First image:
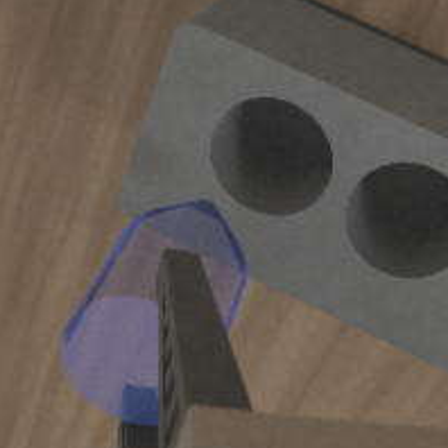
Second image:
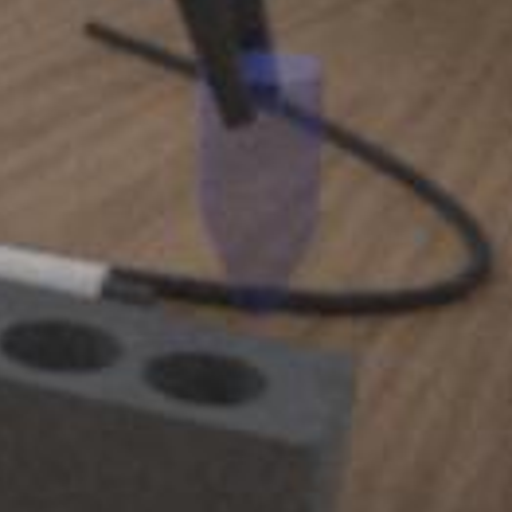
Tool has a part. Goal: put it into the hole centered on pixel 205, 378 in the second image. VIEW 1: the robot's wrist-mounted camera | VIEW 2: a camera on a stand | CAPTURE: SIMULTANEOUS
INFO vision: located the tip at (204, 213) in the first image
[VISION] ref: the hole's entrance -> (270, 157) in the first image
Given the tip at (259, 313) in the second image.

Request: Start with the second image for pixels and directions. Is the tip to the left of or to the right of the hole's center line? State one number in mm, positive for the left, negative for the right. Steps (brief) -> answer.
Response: Tip at (259, 313), hole at (205, 378)
Gap along the axis ≈ 11.0 mm
Pushed straight in, it lands at (252, 364)
Its miss has a component of 44.0 px to the right
Scale that way ≈ 5.05 px/mm
Offset = 44.0 / 5.05 = 8.7 mm
Answer: -8.7
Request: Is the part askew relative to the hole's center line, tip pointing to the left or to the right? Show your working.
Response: Tip at (259, 313)
50 mm back along its center line: (261, 73)
If it were straight, that would be at (295, 75)
The difference has a component of 34.2 px to the left
At about 5.18 px/mm, that's 34.2 / 5.18 = 6.6 mm
Its tail end leans asin(6.6 / 50) = 8° that way, so its tip points to the right
Answer: right
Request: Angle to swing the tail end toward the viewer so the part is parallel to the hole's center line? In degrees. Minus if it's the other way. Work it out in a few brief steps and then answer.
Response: If it were straight, the part would be seen about 68° from end-on
It's seen about 67° from end-on
Its tail end leans 68 - 67 = 1° toward the viewer, so its tip points away from the viewer
Answer: -1
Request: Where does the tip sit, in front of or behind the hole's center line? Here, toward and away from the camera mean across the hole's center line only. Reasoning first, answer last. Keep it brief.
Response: The second image: tip at (259, 313), hole at (205, 378)
The first image: tip at (204, 213), hole at (270, 157)
Let g be the gap along the axis, d the offset away from the second image's camera, and s the offset to the right in the second image
s ≈ 8.7 mm
In the second image it looks 14.1 mm out along the axis: 0.91 g + 0.41 d = 14.1
In the first image it looks 16.1 mm out along the axis: 0.46 g + 0.82 d + 0.35 s = 16.1
Solving: g = 11.1 mm, d = 9.7 mm
Answer: behind
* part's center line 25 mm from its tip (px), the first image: (175, 277)
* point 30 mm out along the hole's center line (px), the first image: (223, 222)
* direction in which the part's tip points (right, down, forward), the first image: [0.24, -0.31, 0.92]
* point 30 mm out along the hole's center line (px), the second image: (226, 236)
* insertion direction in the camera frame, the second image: [-0.16, 0.95, 0.26]
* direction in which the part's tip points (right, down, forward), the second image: [-0.03, 0.96, 0.27]
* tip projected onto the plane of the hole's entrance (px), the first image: (222, 190)
